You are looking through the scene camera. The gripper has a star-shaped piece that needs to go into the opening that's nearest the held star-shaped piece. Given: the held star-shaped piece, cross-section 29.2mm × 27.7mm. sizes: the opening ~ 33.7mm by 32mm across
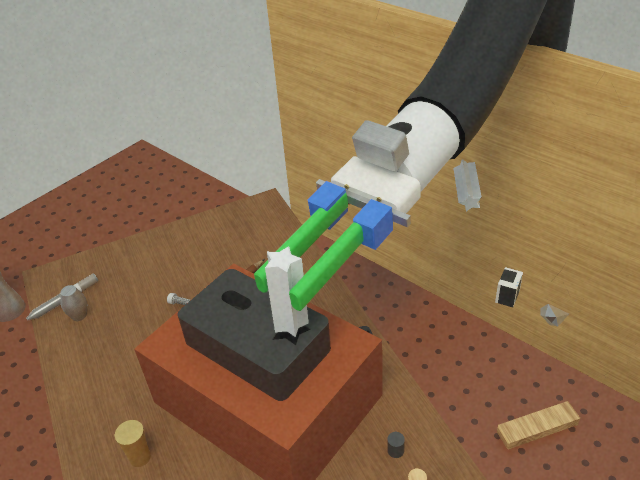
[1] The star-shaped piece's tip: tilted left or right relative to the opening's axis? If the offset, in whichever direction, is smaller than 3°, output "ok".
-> ok
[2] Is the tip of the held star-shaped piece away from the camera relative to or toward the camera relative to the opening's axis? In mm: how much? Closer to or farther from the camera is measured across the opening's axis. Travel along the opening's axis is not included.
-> 0 mm
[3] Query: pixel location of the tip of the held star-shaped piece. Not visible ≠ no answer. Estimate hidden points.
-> [290, 324]
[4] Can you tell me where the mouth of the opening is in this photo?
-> [290, 329]
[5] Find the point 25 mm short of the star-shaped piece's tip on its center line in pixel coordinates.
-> [287, 304]
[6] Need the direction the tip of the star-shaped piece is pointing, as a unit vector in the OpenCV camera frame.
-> [0.06, 0.75, 0.66]
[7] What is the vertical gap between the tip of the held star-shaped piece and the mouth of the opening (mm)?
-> 6
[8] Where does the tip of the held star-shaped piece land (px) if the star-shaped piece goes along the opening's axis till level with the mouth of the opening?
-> [291, 329]
